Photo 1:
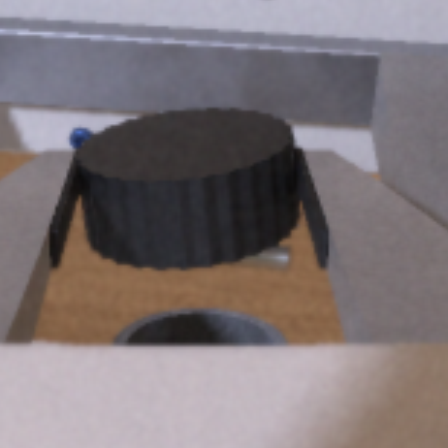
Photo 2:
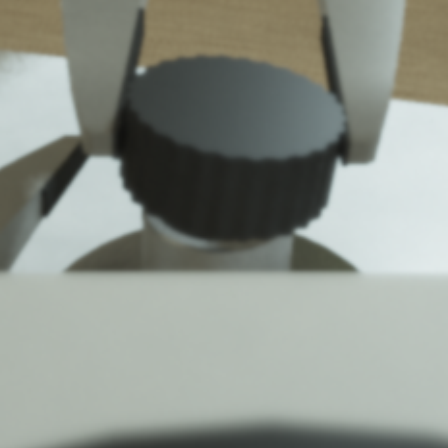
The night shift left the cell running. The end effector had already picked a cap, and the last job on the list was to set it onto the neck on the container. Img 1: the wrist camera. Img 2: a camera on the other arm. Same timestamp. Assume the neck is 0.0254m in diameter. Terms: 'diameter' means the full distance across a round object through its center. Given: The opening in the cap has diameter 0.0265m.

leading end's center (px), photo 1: (193, 225)
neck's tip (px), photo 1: (200, 345)
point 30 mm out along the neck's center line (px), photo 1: (201, 143)
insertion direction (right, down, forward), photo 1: [0.00, 0.97, 0.26]
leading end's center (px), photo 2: (225, 178)
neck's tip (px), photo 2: (218, 204)
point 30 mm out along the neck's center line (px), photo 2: (223, 40)
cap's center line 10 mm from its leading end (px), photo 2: (234, 119)
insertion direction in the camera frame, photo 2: [-0.05, 0.90, 0.43]
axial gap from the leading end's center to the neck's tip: 13 mm
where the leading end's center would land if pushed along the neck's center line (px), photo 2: (223, 250)
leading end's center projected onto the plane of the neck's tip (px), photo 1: (193, 306)
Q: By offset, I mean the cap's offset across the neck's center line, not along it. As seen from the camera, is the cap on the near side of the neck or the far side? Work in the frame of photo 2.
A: near
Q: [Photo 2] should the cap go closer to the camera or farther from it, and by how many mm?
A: farther from the camera, 13 mm
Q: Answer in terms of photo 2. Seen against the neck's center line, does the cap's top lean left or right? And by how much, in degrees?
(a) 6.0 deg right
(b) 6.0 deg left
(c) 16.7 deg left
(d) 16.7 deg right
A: a
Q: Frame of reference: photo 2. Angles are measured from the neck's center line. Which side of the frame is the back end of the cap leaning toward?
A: Right
